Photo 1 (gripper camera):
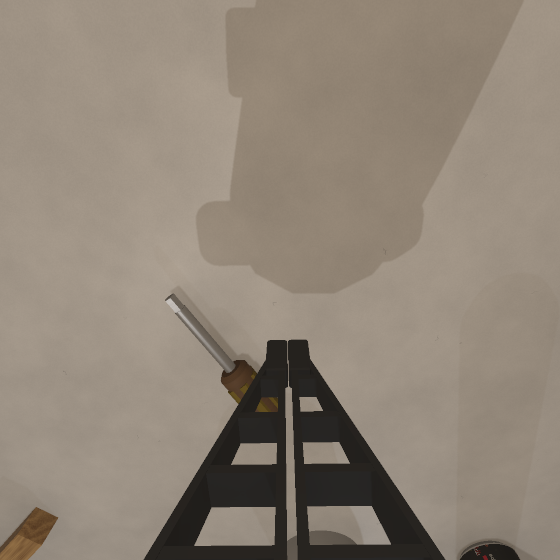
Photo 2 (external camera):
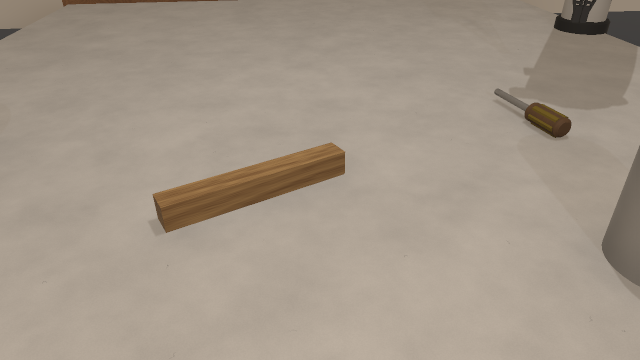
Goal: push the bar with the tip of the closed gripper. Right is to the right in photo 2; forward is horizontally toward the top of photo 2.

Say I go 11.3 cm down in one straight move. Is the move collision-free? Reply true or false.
false
